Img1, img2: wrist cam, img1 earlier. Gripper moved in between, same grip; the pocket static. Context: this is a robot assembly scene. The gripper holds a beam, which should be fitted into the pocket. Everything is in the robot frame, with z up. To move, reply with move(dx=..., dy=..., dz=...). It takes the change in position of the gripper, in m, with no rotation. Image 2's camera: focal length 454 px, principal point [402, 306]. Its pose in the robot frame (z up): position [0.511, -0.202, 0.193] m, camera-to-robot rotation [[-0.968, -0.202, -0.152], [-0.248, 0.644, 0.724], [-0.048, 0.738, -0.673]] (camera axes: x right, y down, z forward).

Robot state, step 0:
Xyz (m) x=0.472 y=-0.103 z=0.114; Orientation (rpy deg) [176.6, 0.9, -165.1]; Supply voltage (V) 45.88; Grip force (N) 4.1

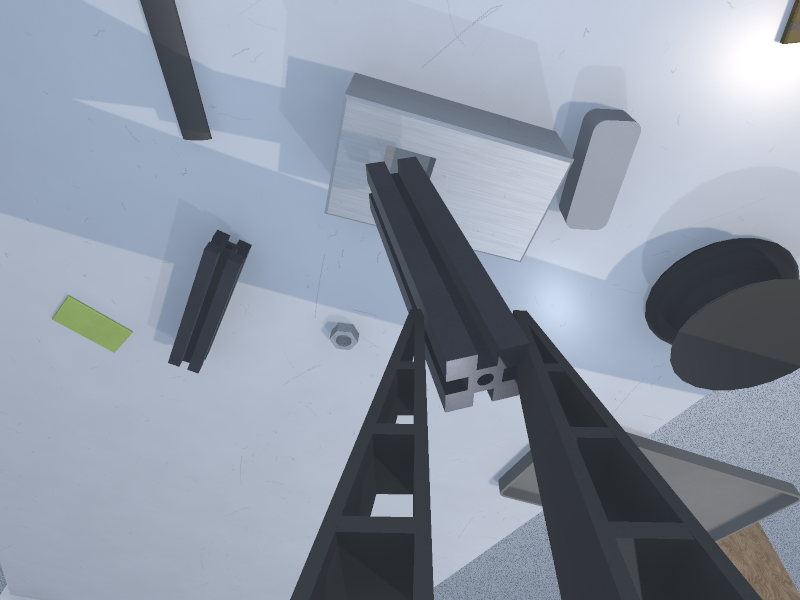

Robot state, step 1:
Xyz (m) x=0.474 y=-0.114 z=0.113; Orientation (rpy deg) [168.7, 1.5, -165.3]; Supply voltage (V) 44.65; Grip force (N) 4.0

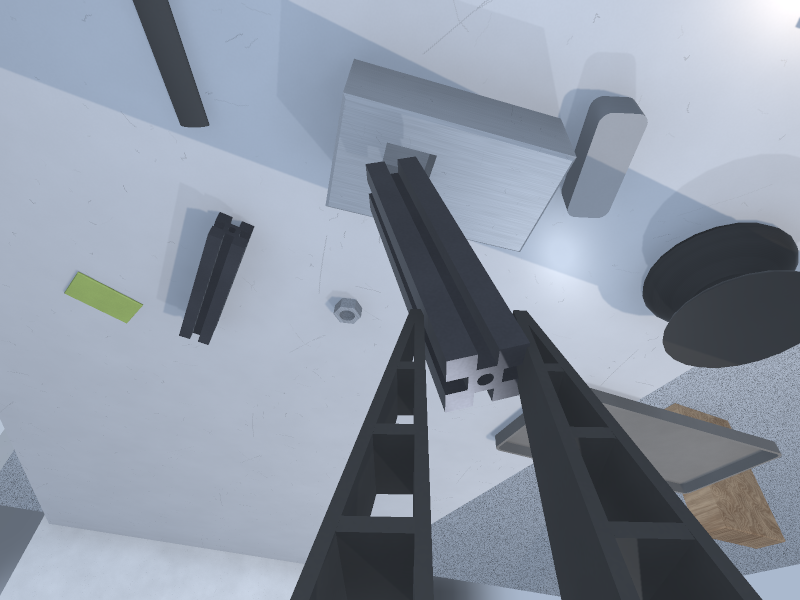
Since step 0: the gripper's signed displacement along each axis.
x=0.002 y=-0.011 z=-0.001
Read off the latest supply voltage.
44.65 V
